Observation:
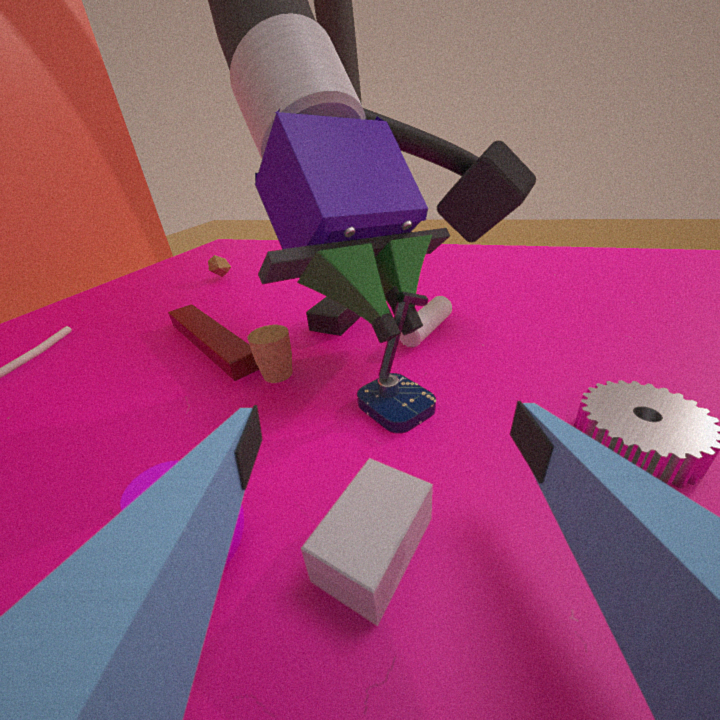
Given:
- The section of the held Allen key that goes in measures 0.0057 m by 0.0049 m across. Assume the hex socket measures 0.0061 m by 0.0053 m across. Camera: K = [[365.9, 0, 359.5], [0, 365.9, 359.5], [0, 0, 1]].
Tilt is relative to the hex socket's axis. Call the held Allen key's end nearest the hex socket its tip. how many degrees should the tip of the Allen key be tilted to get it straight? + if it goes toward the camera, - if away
-16.6°
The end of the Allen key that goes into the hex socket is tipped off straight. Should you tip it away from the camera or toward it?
away
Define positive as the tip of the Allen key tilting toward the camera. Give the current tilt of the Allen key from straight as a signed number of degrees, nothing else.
16.6
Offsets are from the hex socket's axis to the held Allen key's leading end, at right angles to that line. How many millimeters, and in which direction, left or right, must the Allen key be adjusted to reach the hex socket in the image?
2.5 mm, right
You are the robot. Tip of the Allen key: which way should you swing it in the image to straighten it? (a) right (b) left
a
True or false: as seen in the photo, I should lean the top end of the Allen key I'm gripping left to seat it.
True
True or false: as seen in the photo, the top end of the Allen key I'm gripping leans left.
False
